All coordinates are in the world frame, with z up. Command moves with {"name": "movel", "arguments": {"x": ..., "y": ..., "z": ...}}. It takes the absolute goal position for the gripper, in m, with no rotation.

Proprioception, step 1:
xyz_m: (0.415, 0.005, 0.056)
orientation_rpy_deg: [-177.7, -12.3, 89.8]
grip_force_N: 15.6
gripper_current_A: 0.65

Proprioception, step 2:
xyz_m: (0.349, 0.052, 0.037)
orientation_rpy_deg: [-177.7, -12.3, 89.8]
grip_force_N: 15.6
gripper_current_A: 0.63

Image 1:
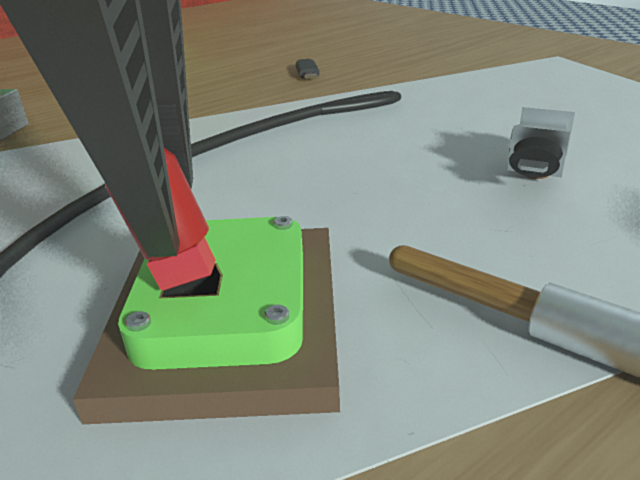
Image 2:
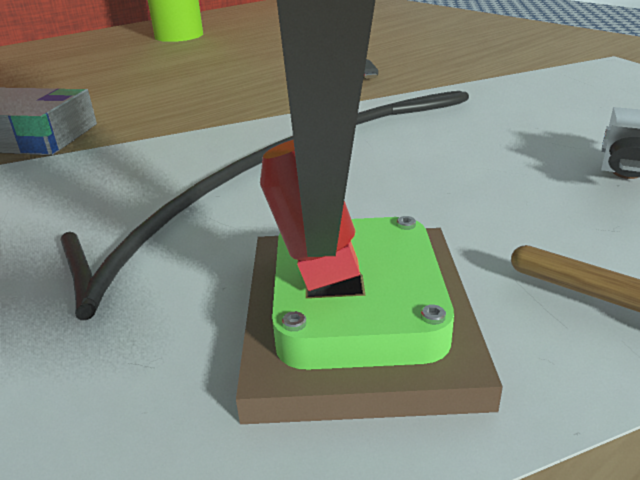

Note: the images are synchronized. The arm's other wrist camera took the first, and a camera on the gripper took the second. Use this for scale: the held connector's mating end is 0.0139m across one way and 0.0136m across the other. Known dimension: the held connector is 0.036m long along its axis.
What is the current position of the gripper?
(0.349, 0.052, 0.037)
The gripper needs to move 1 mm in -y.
{"name": "movel", "arguments": {"x": 0.349, "y": 0.051, "z": 0.037}}
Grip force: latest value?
15.6 N
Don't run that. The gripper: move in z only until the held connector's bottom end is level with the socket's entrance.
{"name": "movel", "arguments": {"x": 0.349, "y": 0.052, "z": 0.034}}
